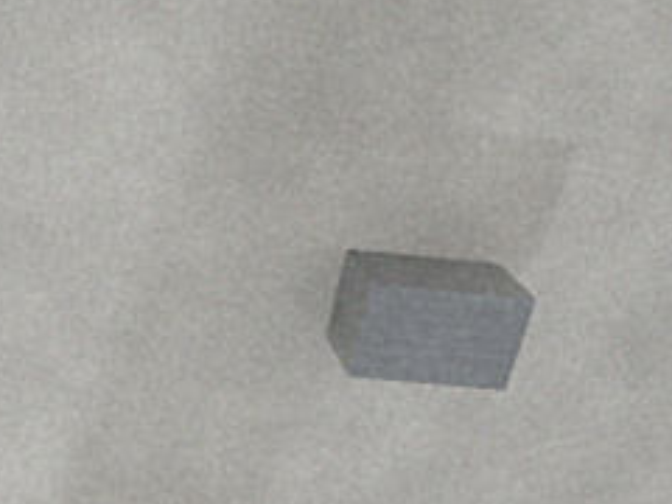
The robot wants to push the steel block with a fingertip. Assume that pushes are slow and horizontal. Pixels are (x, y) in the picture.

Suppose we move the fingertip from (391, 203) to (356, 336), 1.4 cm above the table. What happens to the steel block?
It slides, and turns counterclockwise by about 45° (seen from above).
